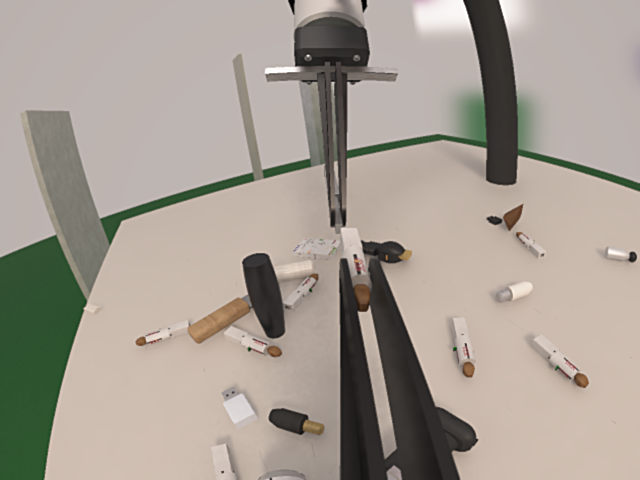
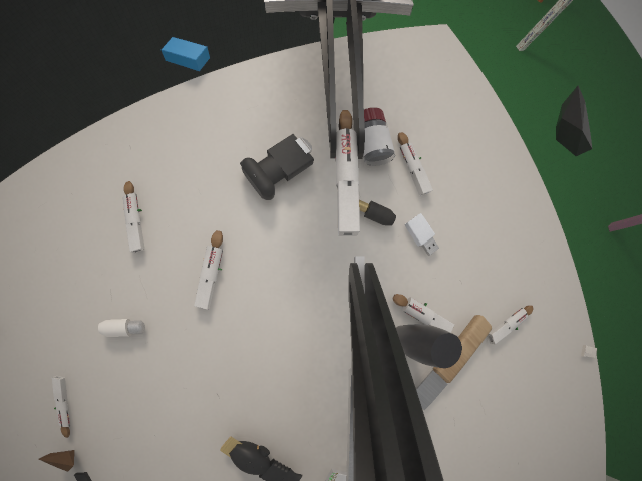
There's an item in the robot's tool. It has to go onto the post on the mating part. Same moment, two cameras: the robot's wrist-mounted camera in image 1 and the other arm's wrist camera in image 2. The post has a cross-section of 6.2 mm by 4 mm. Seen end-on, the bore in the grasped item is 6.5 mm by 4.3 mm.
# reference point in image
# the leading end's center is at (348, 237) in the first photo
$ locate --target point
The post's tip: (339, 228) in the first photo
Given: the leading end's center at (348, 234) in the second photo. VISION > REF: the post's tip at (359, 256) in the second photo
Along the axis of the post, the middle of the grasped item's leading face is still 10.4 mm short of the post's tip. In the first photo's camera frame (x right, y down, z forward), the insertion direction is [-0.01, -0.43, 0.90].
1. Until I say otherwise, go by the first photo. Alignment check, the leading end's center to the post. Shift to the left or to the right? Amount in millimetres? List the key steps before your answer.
Leading end at (348, 237), post at (339, 228)
Gap along the axis ≈ 10.4 mm
Pushed straight on, it lands at (346, 229)
Its miss has a component of 7.4 px to the right
Scale that way ≈ 1.7 px/mm
Offset = 7.4 / 1.7 = 4.4 mm
=> 4.4 mm left
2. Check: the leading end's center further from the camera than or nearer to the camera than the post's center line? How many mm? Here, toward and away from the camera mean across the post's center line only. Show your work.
The first photo: leading end at (348, 237), post at (339, 228)
The second photo: leading end at (348, 234), post at (359, 256)
Let g be the gap along the axis, d the offset away from the first photo's camera, and s the offset to the right in the first photo
s ≈ 4.4 mm
In the first photo it looks 5.4 mm out along the axis: 0.41 g + 0.91 d - 0.03 s = 5.4
In the second photo it looks 10.3 mm out along the axis: 0.99 g - 0.1 d + 0.03 s = 10.3
Solving: g = 10.4 mm, d = 1.4 mm
=> 1.4 mm further
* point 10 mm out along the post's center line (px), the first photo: (340, 236)
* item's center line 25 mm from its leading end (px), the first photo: (353, 259)
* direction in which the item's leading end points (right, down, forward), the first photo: [-0.01, -0.43, 0.90]
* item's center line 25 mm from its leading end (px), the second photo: (347, 182)
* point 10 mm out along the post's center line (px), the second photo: (358, 234)
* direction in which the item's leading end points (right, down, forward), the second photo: [0.00, 0.99, -0.16]
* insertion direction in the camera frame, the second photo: [0.00, 0.99, -0.16]
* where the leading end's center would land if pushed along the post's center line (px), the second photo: (348, 257)
